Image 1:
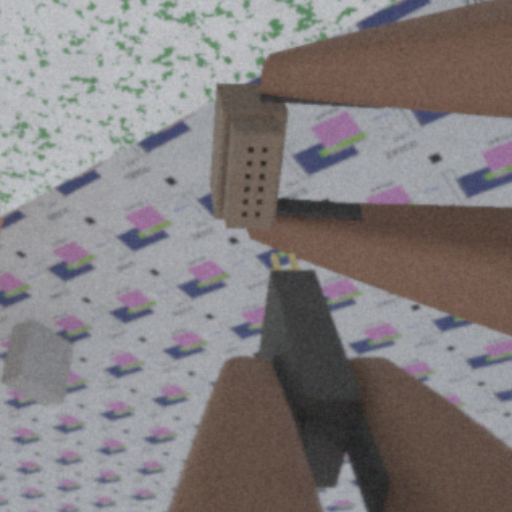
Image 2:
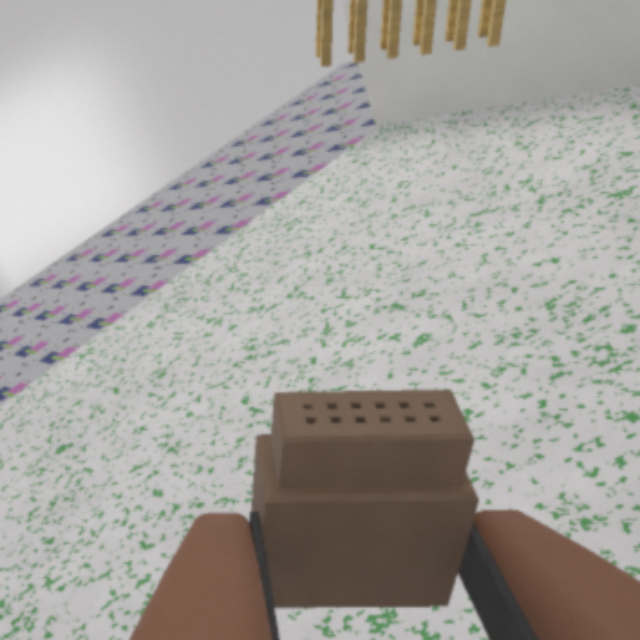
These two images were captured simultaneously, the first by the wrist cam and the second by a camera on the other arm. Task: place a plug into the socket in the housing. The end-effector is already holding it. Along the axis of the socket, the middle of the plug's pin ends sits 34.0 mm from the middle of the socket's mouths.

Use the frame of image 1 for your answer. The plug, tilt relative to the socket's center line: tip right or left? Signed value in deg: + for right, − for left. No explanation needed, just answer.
-1

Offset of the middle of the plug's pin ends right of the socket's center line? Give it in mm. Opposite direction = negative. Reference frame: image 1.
-1.0

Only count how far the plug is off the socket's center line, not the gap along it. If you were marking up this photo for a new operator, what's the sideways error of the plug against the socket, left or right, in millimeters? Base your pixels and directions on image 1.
Left, 1.0 mm

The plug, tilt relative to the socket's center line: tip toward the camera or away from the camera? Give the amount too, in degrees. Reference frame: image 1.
toward, 6°

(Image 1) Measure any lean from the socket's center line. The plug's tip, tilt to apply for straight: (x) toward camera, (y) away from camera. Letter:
y

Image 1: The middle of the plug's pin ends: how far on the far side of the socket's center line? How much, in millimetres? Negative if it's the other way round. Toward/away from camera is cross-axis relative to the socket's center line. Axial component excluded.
1.8

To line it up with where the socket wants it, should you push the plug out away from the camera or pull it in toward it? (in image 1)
Pull in
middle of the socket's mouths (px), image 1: (254, 183)
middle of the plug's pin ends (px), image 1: (277, 291)
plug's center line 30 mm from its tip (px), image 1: (323, 446)
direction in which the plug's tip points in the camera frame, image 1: [-0.05, -0.65, 0.76]
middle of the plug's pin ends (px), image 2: (404, 50)
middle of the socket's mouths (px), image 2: (370, 412)
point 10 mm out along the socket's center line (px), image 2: (385, 326)
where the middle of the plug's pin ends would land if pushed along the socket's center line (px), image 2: (350, 410)
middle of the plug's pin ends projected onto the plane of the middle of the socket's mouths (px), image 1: (251, 193)

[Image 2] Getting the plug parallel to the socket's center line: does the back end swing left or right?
right

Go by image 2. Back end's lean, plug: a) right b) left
b
